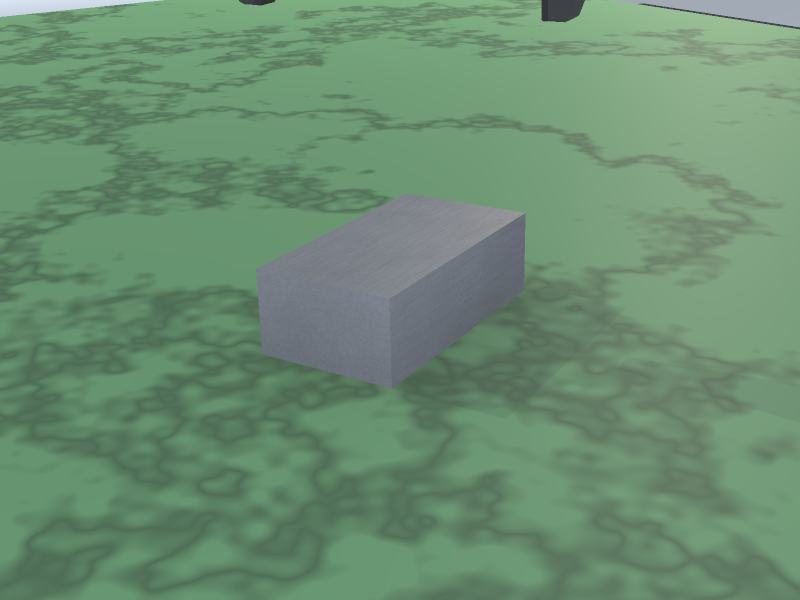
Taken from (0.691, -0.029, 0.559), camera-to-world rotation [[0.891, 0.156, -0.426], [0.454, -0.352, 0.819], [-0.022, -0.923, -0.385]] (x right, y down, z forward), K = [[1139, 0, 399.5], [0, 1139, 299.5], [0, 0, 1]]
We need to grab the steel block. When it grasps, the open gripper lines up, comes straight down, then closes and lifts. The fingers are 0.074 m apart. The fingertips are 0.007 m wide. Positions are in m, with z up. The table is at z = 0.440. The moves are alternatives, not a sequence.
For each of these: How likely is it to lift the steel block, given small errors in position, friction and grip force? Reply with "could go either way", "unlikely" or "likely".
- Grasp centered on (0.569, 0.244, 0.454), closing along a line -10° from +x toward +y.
likely
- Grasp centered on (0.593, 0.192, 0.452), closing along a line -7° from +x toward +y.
unlikely
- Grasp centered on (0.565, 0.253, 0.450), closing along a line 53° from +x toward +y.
unlikely
